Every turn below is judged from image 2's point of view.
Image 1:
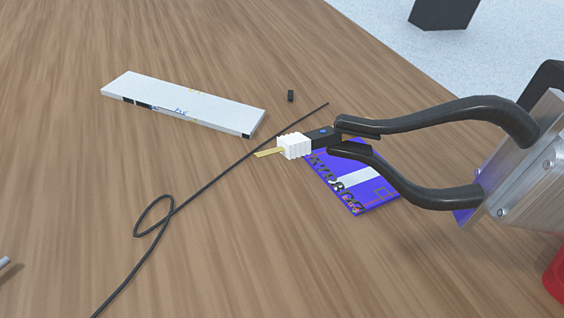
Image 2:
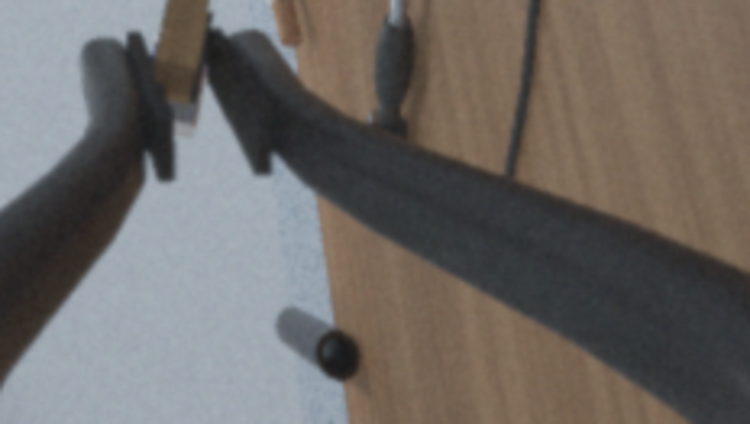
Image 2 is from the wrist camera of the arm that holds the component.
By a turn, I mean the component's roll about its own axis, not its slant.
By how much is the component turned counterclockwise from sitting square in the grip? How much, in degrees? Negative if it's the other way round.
-18
